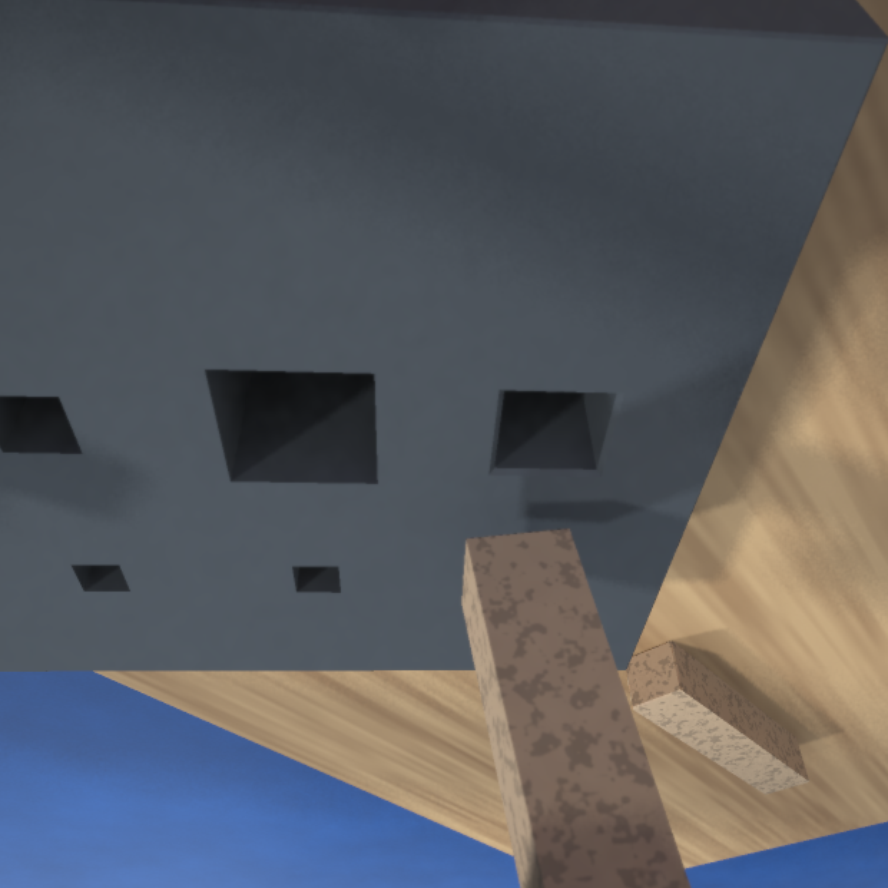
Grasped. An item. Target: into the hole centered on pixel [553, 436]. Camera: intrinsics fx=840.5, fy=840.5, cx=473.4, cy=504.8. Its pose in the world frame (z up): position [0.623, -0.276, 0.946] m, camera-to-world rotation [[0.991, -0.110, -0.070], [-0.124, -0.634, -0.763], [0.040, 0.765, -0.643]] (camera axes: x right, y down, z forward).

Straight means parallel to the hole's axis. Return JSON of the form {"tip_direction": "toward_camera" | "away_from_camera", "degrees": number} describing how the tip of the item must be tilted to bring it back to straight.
{"tip_direction": "toward_camera", "degrees": 2}

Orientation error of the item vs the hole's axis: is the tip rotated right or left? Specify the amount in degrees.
8° left

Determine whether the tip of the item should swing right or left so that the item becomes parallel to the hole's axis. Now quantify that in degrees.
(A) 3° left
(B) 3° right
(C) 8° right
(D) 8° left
C

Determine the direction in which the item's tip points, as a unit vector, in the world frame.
[-0.14, -0.03, -0.99]

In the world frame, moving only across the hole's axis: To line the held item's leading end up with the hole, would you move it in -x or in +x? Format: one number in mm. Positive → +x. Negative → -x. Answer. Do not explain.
+6.9

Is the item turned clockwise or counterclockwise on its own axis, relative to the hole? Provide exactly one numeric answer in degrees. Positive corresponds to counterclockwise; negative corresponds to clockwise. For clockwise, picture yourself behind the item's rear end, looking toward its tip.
+1

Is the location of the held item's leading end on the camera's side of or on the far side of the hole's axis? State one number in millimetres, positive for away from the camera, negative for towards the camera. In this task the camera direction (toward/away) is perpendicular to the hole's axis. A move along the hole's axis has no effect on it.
+14.3

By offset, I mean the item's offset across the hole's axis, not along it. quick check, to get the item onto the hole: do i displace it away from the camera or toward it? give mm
toward the camera, 14.3 mm

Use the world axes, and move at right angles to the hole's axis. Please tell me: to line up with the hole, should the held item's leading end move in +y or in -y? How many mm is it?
14.3 mm +y

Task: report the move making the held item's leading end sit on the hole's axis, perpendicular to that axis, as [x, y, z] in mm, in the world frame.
[6.9, 14.3, 0.0]

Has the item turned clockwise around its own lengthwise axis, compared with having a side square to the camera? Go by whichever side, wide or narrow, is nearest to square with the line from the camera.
yes

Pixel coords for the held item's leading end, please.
(513, 564)

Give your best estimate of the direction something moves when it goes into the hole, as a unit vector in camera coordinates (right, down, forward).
[-0.04, -0.77, 0.64]

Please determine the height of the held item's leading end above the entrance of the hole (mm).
8.5

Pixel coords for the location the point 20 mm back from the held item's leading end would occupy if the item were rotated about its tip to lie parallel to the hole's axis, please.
(525, 705)

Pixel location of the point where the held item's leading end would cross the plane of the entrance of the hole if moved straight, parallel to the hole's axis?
(508, 514)
